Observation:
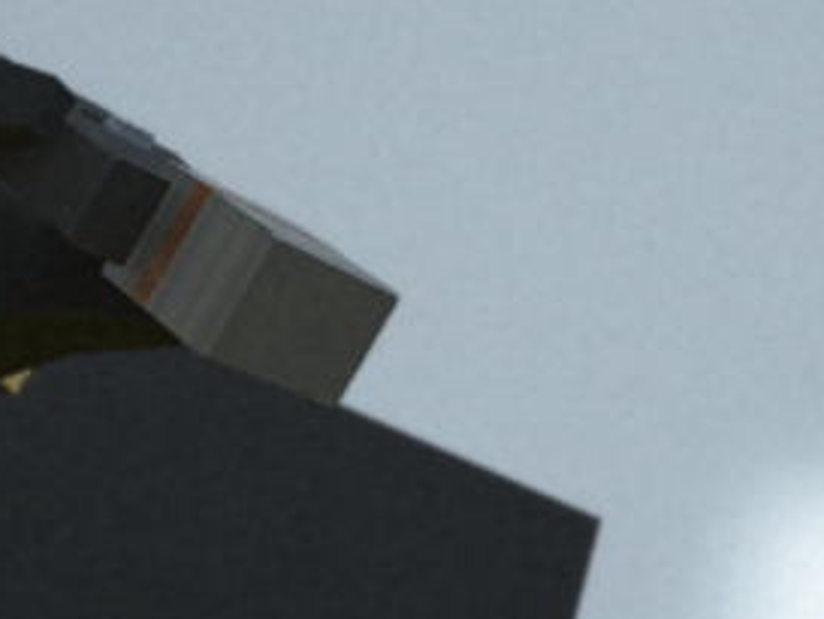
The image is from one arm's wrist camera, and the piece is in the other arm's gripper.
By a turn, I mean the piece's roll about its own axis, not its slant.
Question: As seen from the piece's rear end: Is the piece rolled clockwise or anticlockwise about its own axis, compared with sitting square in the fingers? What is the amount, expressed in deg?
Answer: Clockwise, 16 degrees
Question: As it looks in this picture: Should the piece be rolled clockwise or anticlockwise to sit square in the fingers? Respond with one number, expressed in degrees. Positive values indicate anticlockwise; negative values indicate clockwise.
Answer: -16
